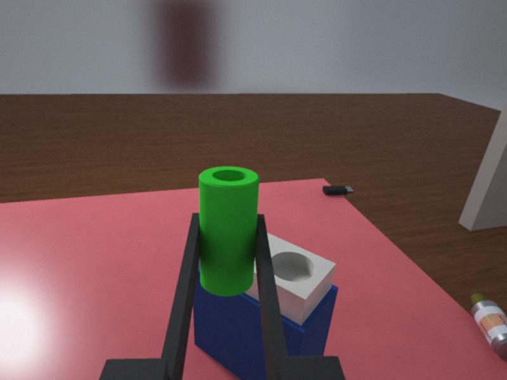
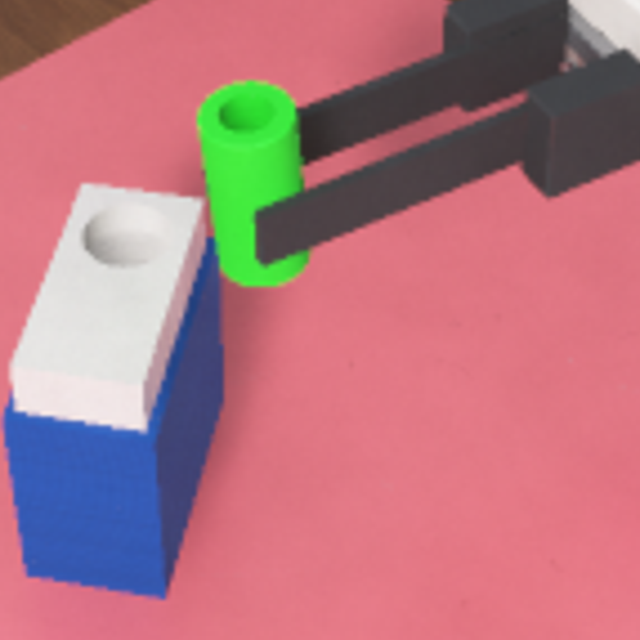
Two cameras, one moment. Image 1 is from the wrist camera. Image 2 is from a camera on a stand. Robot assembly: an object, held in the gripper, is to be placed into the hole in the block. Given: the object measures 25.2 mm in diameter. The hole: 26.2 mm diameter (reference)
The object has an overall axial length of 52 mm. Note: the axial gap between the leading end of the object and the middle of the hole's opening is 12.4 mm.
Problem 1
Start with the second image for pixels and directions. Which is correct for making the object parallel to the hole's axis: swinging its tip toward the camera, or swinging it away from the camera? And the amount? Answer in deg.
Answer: Toward, 2 deg
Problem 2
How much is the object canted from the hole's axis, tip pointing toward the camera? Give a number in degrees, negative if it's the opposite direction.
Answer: -2
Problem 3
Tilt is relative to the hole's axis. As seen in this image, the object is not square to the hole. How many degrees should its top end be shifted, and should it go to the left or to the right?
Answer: 5 degrees, to the right
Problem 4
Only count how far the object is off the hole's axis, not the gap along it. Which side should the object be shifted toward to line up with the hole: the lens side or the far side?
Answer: the far side
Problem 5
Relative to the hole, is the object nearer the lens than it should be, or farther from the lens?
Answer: Nearer
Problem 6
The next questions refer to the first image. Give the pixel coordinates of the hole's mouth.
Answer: [291, 265]
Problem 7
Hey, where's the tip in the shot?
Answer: [227, 278]
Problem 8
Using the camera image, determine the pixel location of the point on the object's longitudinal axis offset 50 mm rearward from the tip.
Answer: [229, 180]
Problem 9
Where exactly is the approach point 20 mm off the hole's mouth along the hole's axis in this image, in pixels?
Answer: [295, 236]
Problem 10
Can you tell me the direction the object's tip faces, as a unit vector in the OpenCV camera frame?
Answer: [-0.05, 0.92, 0.38]
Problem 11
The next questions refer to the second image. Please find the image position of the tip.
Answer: [264, 253]
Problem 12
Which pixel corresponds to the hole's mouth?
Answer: [127, 235]
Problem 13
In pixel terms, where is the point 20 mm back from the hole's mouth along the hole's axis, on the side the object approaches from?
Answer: [123, 183]
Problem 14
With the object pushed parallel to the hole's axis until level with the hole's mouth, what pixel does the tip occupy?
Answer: [264, 285]
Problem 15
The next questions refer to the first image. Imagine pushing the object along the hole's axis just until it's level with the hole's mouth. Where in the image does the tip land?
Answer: [226, 298]
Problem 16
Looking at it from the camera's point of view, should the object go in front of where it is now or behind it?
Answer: behind
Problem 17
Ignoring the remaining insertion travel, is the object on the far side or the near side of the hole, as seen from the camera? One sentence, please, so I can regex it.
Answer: It is on the near side.
